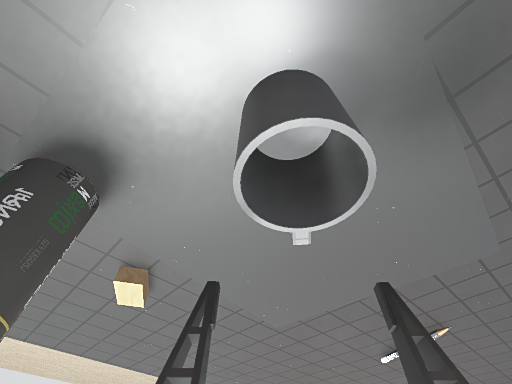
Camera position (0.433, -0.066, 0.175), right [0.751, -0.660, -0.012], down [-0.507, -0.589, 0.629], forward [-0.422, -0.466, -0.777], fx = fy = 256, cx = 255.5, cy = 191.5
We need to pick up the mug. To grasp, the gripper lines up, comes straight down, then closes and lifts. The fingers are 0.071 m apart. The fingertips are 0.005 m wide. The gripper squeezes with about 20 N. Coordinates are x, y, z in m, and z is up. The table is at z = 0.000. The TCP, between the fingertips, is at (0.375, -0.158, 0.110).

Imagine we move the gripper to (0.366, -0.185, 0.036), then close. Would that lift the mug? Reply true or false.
true

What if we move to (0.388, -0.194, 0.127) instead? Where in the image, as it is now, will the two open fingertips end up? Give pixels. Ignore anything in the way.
(291, 339) and (449, 341)

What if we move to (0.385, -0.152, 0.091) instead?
(229, 236) and (374, 236)
